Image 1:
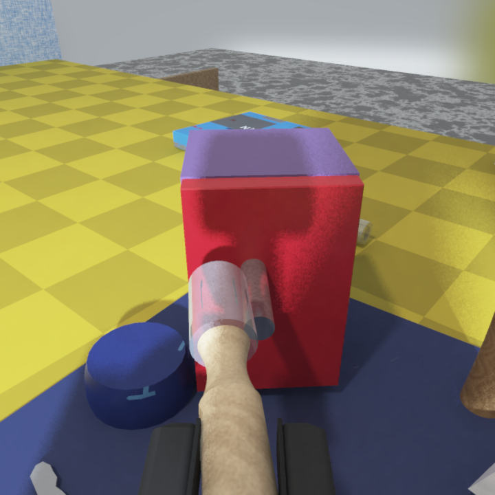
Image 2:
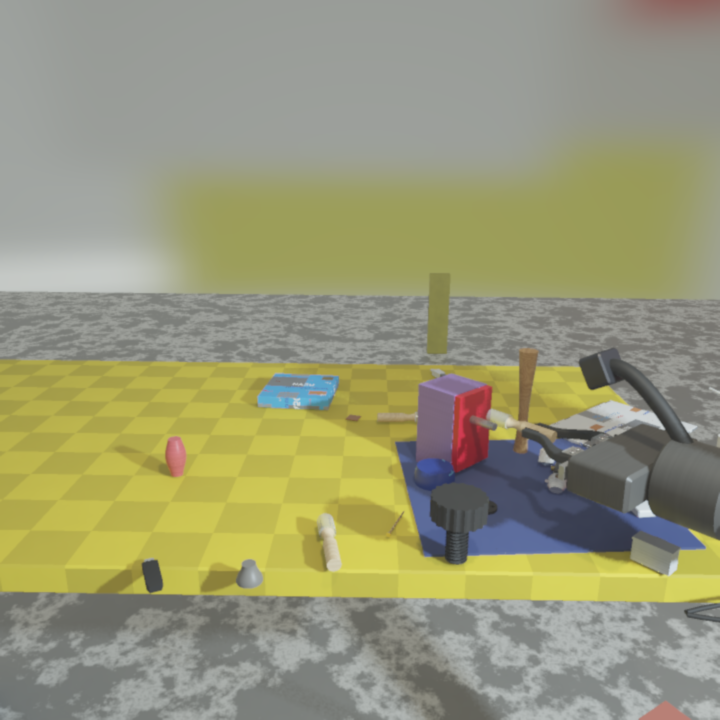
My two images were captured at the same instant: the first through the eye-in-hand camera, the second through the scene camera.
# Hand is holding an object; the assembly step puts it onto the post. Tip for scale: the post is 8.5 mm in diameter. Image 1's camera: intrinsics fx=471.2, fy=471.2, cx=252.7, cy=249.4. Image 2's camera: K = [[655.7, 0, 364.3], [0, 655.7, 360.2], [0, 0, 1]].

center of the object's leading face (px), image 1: (217, 284)
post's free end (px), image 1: (259, 328)
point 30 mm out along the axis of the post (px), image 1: (269, 418)
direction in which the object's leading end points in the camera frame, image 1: [-0.13, -0.53, 0.84]
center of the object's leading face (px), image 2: (490, 415)
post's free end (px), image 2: (494, 427)
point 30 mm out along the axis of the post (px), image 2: (519, 435)
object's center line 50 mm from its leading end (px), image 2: (534, 430)
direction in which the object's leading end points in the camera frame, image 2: [-0.73, -0.24, 0.64]
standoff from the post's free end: 0.7 mm
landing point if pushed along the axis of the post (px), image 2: (489, 415)
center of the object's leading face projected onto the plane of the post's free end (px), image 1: (217, 282)
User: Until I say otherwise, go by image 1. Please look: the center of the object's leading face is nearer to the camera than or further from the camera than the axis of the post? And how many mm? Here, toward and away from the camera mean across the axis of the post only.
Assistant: nearer, 15.9 mm
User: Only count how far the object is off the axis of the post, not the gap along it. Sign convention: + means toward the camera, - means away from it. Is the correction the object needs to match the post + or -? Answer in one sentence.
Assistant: The correction is -.
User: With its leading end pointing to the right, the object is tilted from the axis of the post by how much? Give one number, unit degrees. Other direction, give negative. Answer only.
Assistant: -4
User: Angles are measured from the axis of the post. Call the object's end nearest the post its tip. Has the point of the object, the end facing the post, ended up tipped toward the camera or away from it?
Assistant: Toward the camera
